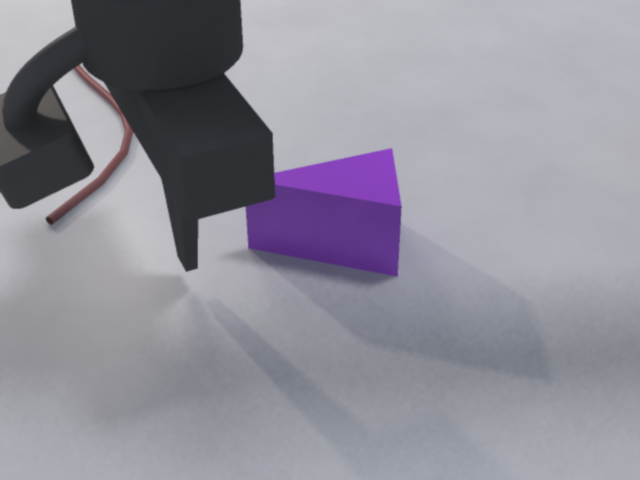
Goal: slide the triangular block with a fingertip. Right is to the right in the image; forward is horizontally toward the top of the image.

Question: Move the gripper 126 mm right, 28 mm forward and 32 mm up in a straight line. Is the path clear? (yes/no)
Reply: no
